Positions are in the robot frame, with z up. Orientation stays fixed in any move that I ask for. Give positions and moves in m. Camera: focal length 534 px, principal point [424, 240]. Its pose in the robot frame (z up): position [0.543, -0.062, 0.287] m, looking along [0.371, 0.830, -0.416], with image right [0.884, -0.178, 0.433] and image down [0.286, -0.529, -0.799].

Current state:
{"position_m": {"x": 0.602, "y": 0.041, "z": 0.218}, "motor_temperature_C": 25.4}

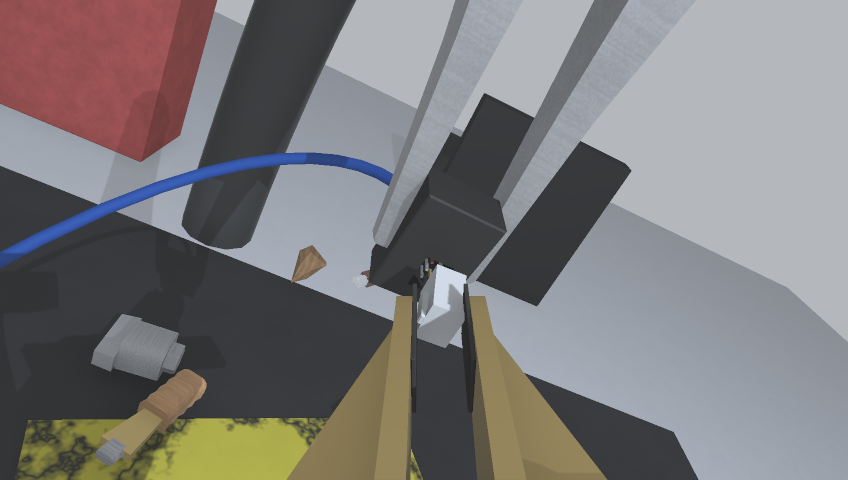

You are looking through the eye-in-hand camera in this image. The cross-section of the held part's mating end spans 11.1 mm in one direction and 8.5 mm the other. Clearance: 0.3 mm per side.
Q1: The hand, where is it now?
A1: {"x": 0.602, "y": 0.041, "z": 0.218}
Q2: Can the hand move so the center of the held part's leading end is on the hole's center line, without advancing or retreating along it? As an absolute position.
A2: {"x": 0.602, "y": 0.042, "z": 0.212}
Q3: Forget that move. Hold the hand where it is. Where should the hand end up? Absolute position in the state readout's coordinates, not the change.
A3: {"x": 0.602, "y": 0.041, "z": 0.218}
